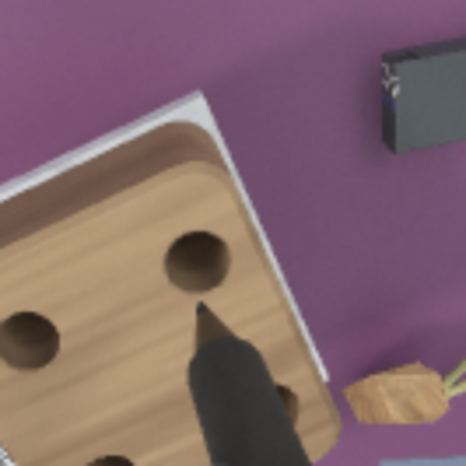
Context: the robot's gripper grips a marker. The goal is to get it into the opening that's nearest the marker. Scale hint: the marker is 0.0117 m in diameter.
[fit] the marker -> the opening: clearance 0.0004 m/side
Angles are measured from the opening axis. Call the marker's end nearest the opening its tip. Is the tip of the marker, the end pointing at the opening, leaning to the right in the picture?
No
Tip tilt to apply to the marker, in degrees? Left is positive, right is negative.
-2°
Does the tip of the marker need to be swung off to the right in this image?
Yes.
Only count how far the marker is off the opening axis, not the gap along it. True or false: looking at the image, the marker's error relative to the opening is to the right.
False
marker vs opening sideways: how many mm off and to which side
1.6 mm, left
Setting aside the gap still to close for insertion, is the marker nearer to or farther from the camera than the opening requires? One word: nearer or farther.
nearer
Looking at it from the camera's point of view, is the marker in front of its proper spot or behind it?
front
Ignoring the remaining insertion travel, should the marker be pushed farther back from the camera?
Yes.
